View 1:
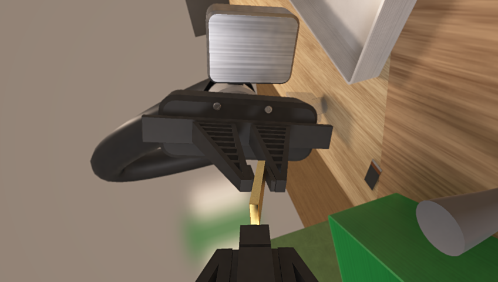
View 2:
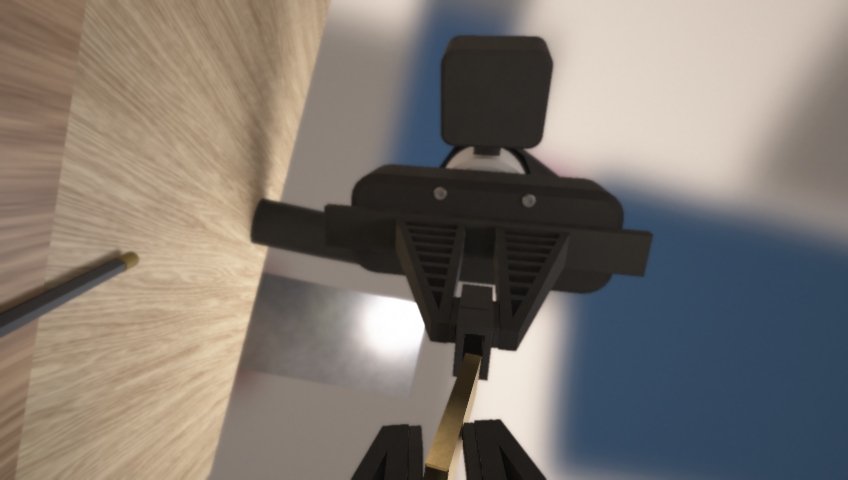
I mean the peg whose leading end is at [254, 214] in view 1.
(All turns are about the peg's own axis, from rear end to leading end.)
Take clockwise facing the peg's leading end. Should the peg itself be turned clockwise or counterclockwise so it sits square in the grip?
Clockwise
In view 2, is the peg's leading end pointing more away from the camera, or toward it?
Away
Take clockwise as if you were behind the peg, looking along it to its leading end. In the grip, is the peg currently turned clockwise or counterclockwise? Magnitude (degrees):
Clockwise, 9°
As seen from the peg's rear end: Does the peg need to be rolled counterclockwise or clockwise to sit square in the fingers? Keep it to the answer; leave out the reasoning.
Counterclockwise
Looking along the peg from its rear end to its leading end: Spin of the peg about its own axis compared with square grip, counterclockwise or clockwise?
Clockwise
